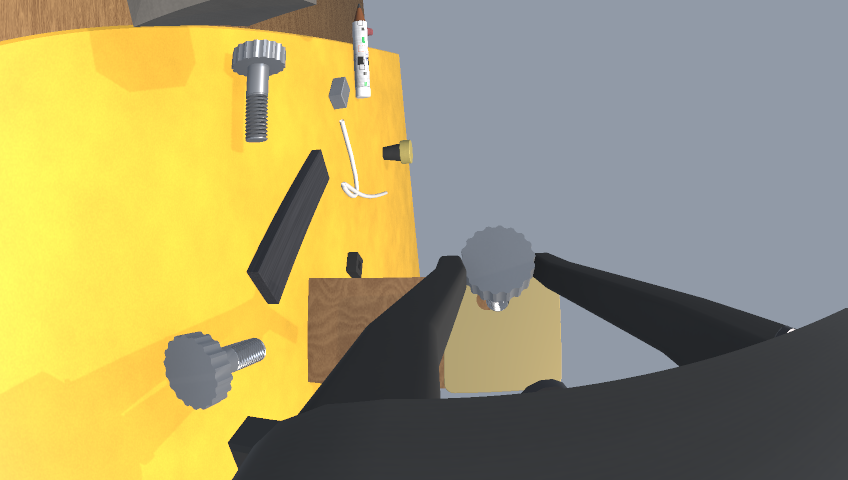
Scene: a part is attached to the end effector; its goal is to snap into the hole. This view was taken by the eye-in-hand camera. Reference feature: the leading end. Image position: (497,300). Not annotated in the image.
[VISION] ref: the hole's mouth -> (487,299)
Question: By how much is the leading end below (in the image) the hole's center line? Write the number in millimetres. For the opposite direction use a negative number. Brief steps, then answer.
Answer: Leading end at (497,300), hole at (487,299)
Gap along the axis ≈ 34.7 mm
Pushed straight in, it lands at (491,303)
Its miss has a component of 4.2 px down in the image
Scale that way ≈ 1.65 px/mm
Offset = 4.2 / 1.65 = 2.5 mm
Final answer: +2.5
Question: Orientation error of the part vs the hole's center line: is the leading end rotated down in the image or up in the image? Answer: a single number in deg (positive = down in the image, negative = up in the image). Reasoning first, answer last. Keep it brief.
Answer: Leading end at (497,300)
30 mm back along its center line: (497,277)
If it were straight, that would be at (505,297)
The difference has a component of 20.0 px up in the image
At about 2.36 px/mm, that's 20.0 / 2.36 = 8.5 mm
Its tail end leans asin(8.5 / 30) = 16° that way, so its leading end points down in the image
Final answer: +16
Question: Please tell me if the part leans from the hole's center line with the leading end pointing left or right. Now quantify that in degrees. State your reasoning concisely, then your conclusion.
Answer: Leading end at (497,300)
30 mm back along its center line: (497,277)
If it were straight, that would be at (505,297)
The difference has a component of 6.5 px left
At about 2.34 px/mm, that's 6.5 / 2.34 = 2.8 mm
Its tail end leans asin(2.8 / 30) = 5° that way, so its leading end points right
Final answer: 5 degrees right
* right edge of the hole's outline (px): (497,299)
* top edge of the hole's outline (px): (486,288)
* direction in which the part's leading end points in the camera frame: [0.19, 0.48, 0.85]
